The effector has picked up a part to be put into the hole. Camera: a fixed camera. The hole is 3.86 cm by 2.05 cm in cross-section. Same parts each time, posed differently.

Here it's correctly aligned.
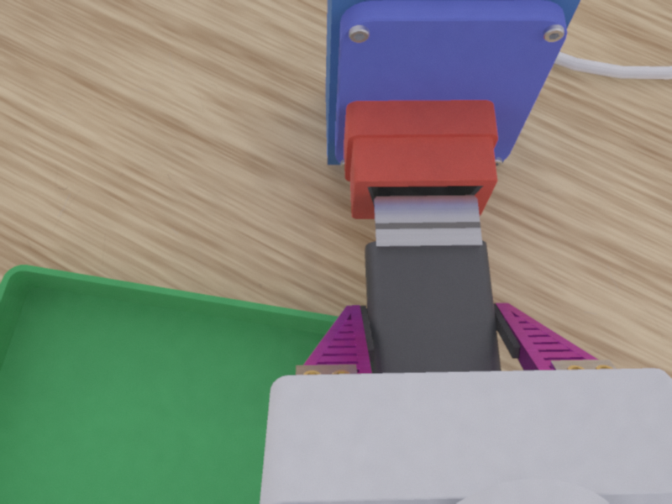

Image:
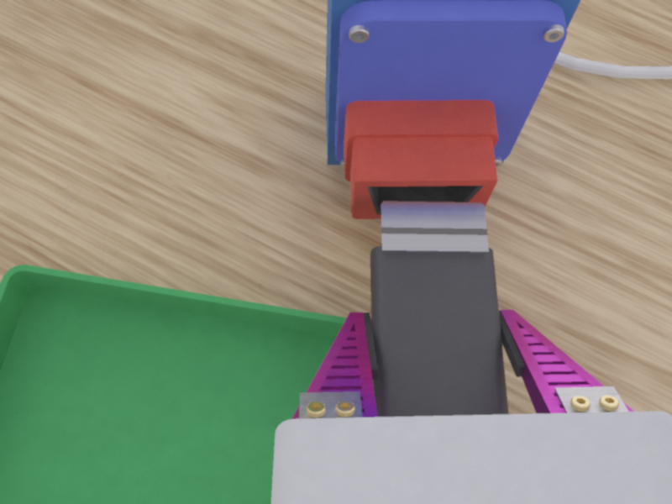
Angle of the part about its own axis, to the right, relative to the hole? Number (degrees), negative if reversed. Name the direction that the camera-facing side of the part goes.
0
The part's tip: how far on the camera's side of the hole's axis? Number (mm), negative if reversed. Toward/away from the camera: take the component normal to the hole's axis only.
-0.5
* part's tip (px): (428, 213)
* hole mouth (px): (421, 200)

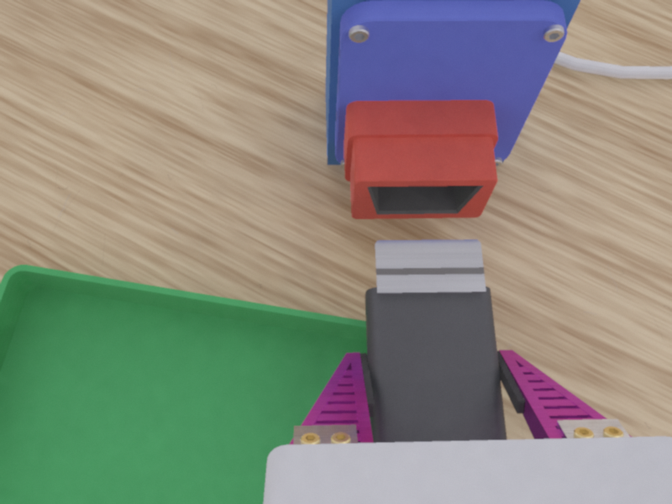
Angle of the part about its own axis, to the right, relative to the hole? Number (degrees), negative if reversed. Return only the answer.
0
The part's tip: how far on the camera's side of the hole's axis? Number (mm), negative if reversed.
0.1
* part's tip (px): (423, 250)
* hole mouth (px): (421, 200)

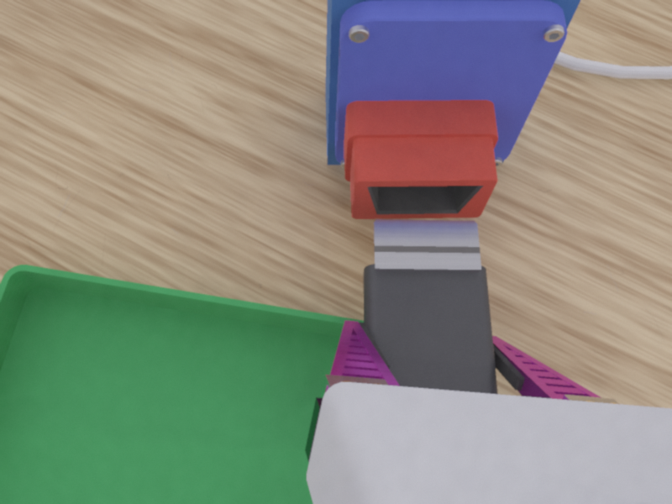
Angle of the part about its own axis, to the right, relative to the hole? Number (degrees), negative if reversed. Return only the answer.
0
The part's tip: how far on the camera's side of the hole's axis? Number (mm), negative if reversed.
-3.0
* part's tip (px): (422, 231)
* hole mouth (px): (421, 200)
